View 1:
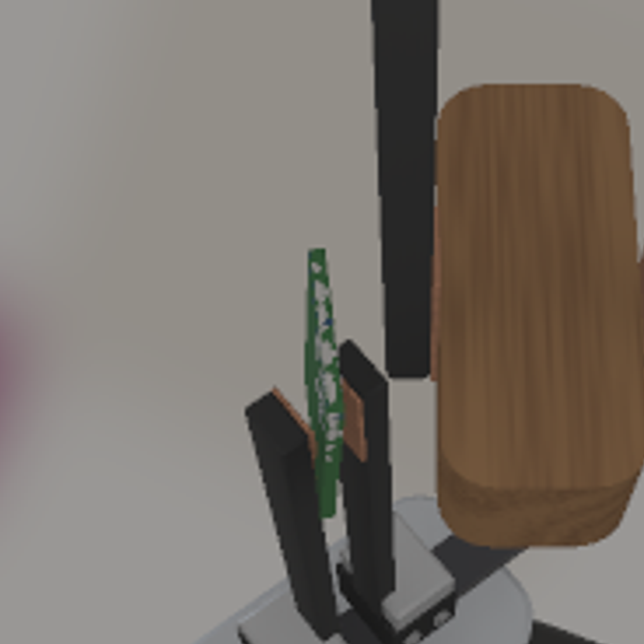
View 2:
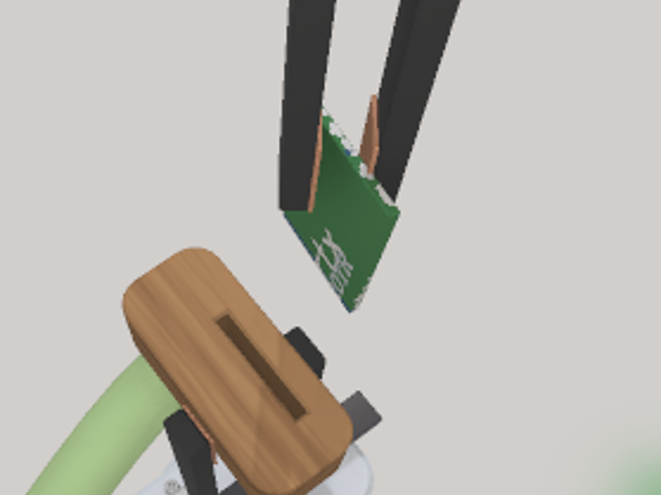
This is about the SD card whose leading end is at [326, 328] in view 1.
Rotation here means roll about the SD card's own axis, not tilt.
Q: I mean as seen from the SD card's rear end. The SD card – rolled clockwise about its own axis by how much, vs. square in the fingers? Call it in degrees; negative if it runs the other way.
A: -30.7
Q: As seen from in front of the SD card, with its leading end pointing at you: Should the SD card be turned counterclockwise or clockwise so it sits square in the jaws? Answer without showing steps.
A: Counterclockwise
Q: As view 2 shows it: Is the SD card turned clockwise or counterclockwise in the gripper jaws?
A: Counterclockwise
